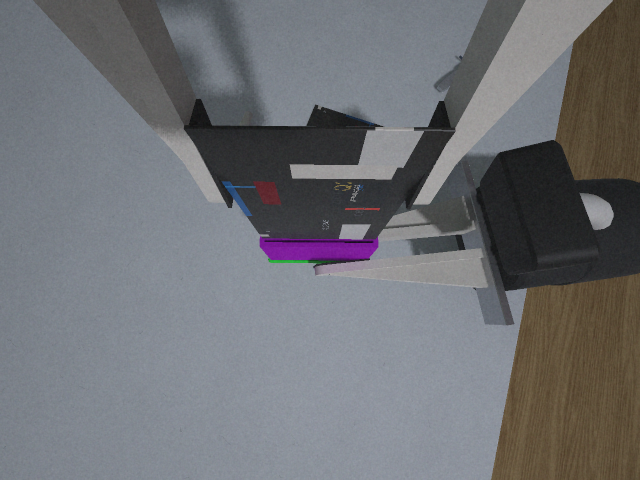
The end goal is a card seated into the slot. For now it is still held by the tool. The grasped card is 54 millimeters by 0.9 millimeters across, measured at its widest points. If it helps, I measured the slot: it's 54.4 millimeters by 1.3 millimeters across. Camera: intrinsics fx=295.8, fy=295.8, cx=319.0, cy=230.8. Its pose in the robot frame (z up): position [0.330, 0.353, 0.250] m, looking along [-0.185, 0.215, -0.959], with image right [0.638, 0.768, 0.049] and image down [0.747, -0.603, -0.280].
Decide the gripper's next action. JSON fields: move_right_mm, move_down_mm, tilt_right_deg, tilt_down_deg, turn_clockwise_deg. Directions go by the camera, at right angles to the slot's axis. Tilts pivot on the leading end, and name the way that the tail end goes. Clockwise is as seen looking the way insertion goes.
{"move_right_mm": 0.0, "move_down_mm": 0.0, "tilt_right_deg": 0, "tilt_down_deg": 0, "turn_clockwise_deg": 0}
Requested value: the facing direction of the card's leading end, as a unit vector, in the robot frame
[0.03, 0.04, -1.00]
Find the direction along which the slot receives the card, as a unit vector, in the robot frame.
[0.03, 0.04, -1.00]
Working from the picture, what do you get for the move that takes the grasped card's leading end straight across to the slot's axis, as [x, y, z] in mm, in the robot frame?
[0.0, 0.0, 0.0]
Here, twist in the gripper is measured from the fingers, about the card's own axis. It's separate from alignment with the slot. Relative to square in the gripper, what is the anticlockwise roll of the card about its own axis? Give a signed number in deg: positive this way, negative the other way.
0
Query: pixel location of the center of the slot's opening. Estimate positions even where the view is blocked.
(318, 241)
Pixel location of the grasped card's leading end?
(319, 238)
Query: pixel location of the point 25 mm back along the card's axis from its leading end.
(319, 222)
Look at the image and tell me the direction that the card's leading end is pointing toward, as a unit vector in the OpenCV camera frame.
[0.00, 0.28, 0.96]
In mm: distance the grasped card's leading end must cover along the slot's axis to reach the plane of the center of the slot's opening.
Unclear when looking along the axis: roughly 0 to 16 mm. A side view would settle it.
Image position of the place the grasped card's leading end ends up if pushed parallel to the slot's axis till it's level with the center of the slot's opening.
(318, 241)
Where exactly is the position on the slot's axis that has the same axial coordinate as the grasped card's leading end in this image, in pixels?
(319, 238)
